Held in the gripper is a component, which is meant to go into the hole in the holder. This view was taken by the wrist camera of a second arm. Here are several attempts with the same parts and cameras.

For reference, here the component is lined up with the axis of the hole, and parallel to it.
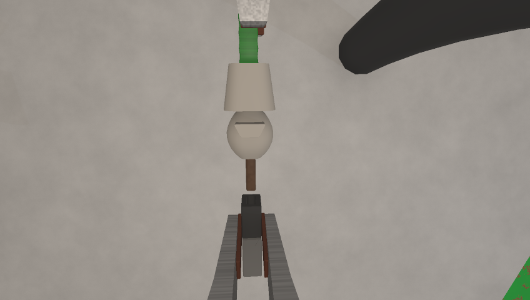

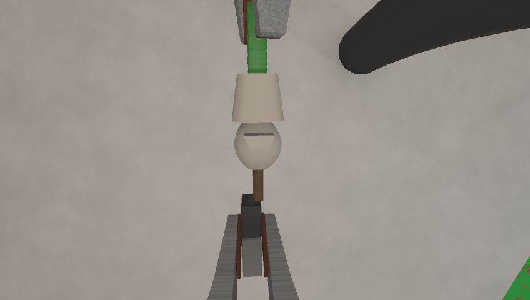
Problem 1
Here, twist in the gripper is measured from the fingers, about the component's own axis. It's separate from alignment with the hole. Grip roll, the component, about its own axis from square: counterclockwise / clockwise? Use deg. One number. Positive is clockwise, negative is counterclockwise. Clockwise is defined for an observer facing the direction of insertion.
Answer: 16
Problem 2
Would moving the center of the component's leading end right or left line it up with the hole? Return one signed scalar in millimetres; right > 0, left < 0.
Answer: -4.4
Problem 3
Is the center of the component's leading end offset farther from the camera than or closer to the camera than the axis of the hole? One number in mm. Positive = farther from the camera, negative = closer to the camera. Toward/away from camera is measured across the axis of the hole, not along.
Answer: -3.6
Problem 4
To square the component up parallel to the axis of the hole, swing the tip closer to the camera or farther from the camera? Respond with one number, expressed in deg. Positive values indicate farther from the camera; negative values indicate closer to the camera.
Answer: 0
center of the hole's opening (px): (251, 200)
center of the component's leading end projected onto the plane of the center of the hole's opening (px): (258, 202)

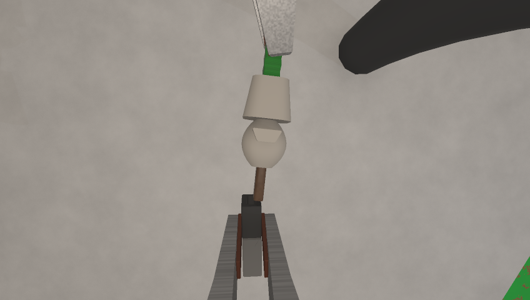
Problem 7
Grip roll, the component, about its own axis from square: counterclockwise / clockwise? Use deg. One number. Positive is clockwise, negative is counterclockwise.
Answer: 3
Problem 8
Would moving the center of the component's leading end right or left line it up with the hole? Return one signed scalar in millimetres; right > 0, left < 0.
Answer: -4.2
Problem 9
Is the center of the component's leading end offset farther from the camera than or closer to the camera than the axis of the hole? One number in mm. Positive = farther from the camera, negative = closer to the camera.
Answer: -3.4
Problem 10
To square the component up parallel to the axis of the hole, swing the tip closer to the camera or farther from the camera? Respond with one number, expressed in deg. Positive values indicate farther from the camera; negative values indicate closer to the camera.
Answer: 12
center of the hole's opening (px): (251, 200)
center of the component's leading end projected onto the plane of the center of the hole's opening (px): (257, 202)

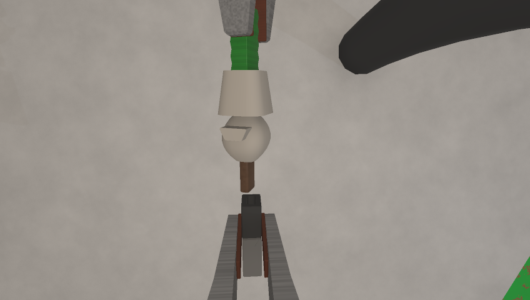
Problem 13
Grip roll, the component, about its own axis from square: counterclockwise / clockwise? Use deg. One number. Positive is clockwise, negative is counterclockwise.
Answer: 0
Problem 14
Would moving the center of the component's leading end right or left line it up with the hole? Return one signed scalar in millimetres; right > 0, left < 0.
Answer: 2.2
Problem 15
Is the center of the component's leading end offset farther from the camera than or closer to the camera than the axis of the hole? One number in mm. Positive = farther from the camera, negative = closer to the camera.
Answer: 5.0
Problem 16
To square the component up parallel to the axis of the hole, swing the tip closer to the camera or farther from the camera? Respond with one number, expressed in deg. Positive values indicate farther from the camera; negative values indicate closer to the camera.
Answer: 0
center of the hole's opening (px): (251, 200)
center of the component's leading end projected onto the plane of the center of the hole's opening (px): (247, 196)

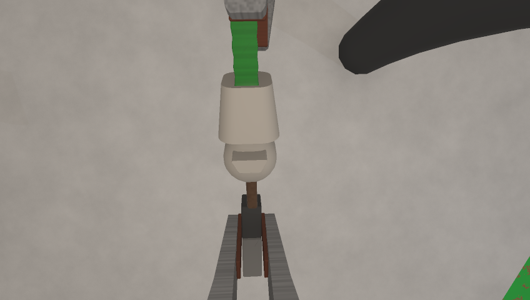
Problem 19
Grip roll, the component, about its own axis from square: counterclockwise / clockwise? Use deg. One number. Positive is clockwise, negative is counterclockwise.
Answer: -5
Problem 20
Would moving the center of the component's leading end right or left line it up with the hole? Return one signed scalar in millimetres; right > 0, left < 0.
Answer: -0.7
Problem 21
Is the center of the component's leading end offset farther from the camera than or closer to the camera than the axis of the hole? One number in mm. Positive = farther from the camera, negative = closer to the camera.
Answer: -10.7
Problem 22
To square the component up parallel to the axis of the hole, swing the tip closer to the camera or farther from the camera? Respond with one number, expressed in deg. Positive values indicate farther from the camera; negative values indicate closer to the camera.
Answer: -18
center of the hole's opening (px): (251, 200)
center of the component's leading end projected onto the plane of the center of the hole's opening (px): (252, 207)

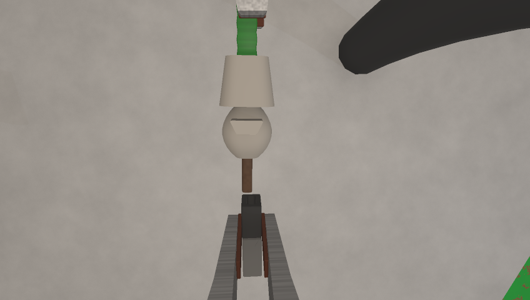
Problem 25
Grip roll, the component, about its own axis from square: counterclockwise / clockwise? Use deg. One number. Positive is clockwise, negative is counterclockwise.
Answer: 0
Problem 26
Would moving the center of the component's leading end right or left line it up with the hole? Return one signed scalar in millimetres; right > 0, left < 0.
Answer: 2.3
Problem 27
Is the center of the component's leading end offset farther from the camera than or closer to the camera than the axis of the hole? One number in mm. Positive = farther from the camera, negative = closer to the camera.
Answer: -9.2
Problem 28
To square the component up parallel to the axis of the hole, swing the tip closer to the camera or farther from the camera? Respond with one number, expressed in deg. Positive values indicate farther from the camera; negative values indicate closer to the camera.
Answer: 1
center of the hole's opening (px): (251, 200)
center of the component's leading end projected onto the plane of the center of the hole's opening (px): (247, 206)

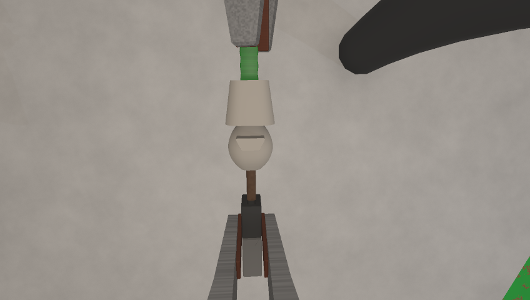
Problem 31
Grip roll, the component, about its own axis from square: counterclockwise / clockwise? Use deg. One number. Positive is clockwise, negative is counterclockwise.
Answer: -17
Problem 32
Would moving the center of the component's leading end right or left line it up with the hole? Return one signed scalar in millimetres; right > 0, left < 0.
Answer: -0.2
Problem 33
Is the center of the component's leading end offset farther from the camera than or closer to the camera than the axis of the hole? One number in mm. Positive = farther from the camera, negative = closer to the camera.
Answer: 4.8
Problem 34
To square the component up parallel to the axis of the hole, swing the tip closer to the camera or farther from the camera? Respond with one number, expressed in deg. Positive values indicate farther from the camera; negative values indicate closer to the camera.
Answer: 0
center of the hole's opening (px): (251, 200)
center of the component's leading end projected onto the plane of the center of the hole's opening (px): (251, 196)

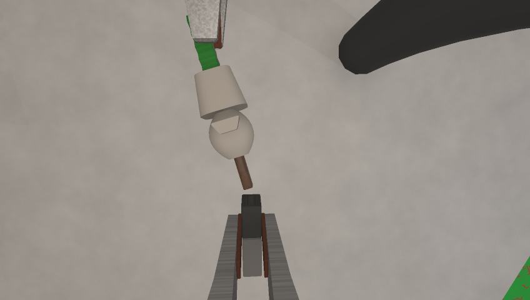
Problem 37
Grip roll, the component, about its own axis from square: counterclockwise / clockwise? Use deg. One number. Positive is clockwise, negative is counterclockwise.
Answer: -2
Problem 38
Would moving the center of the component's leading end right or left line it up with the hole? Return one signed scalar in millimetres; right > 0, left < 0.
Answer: 1.6
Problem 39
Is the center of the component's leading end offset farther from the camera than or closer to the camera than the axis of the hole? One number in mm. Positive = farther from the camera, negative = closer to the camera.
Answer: 0.0
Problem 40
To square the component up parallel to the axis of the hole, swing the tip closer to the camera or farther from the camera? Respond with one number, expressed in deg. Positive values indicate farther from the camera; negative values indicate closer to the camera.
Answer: 12
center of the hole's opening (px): (251, 200)
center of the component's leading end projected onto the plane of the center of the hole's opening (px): (248, 200)
